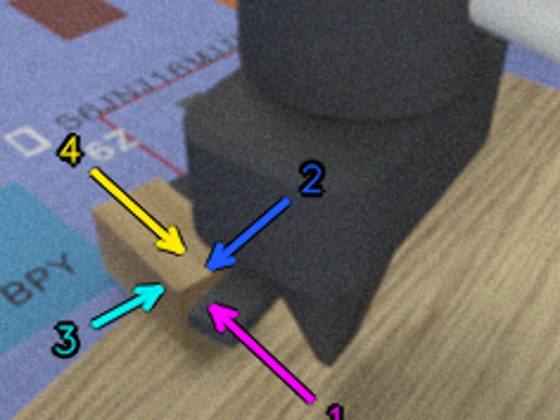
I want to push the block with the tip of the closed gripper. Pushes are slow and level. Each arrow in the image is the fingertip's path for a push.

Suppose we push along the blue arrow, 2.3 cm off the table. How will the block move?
It slides, and turns clockwise by about 35° (seen from above).
